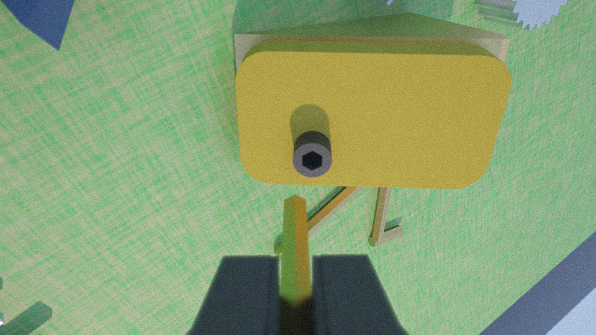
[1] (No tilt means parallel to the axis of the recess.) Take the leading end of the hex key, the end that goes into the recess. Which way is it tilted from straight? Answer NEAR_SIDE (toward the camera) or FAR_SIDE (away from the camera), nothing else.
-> FAR_SIDE
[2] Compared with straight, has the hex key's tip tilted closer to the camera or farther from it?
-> Farther from the camera.
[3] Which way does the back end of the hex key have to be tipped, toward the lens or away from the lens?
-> Away from the lens
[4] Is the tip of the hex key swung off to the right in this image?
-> No.
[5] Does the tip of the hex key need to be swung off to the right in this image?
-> Yes.
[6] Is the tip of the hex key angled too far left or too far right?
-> Too far left
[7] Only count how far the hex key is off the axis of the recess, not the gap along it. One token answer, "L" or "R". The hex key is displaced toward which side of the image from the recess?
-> L
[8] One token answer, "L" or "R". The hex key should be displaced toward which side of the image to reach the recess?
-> R
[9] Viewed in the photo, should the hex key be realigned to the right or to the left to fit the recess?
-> Right
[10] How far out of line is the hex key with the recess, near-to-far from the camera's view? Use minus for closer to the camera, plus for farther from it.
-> -2.6 mm
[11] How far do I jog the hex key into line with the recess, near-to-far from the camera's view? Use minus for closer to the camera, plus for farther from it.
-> +2.6 mm
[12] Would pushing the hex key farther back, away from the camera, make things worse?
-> No
